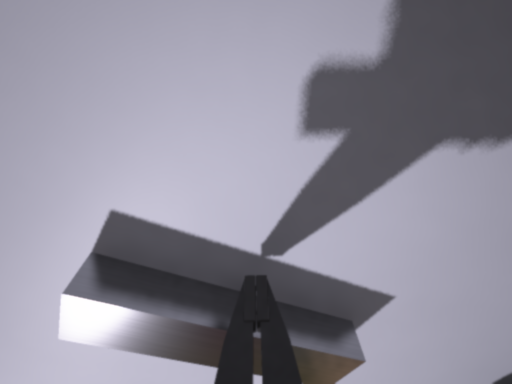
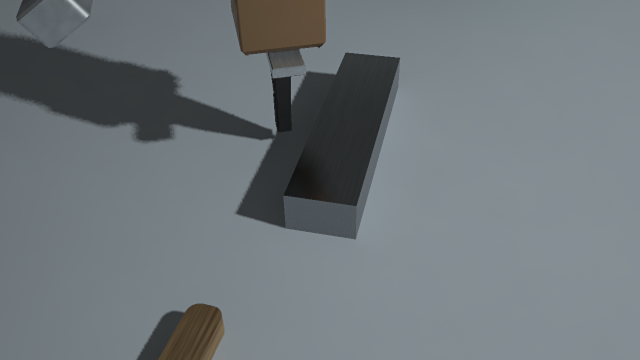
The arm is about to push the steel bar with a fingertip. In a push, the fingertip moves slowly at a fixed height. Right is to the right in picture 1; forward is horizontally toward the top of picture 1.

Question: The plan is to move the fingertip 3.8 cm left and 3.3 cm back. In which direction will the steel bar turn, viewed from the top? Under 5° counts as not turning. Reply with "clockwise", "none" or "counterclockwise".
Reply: counterclockwise

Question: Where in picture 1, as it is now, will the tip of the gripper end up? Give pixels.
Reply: (190, 318)

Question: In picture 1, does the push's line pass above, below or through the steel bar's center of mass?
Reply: Above it

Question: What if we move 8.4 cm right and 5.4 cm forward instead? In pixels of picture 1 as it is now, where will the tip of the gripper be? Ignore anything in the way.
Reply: (464, 189)

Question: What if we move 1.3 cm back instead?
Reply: (255, 296)

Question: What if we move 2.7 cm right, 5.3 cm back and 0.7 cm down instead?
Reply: (296, 323)

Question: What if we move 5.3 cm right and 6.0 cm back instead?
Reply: (338, 340)

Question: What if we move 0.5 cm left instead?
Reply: (245, 280)
